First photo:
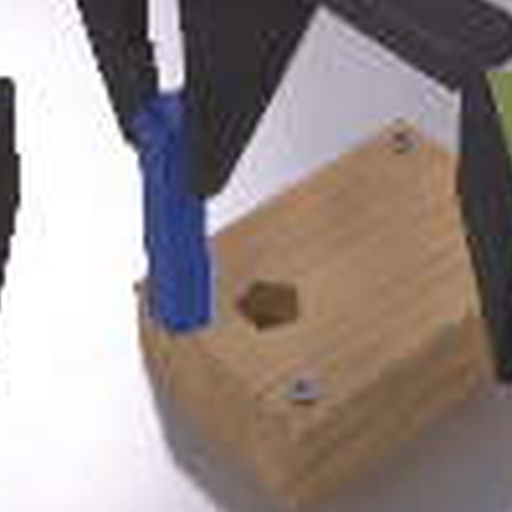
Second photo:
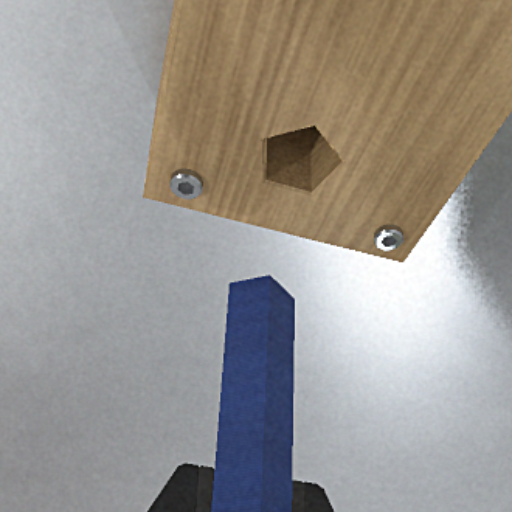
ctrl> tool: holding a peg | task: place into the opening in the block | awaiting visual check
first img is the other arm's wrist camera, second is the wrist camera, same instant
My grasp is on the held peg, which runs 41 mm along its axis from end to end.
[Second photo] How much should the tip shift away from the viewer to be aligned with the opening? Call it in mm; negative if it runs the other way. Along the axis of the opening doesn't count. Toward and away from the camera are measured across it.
-17

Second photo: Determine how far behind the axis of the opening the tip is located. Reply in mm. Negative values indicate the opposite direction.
17

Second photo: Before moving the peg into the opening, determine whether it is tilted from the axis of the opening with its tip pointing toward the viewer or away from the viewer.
Away

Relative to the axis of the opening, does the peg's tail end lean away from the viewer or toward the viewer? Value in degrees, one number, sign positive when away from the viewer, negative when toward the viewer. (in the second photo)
-3
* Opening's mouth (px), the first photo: (269, 303)
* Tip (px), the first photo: (182, 312)
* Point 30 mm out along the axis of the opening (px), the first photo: (266, 172)
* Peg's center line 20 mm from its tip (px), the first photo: (178, 218)
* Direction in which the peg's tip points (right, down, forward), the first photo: [0.01, 0.84, 0.55]
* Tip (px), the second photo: (259, 298)
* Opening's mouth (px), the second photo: (299, 162)
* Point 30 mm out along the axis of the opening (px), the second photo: (300, 342)
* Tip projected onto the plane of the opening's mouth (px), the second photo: (261, 246)
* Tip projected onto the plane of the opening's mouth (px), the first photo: (185, 356)

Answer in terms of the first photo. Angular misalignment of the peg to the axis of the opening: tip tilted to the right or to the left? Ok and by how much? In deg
Left, 1 degree
